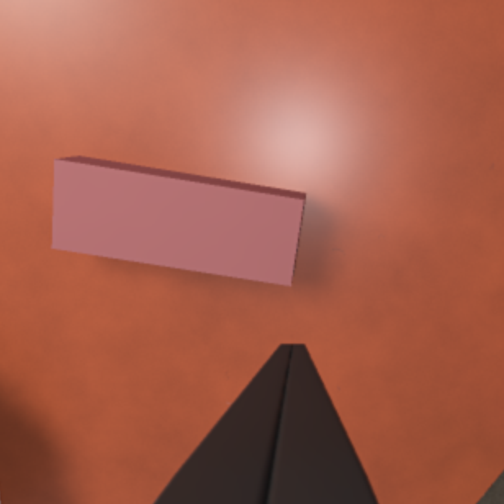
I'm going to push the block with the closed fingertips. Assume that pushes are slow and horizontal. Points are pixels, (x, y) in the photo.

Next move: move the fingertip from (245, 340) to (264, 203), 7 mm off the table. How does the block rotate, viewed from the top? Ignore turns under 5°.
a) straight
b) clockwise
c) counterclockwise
c

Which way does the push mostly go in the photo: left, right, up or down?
up
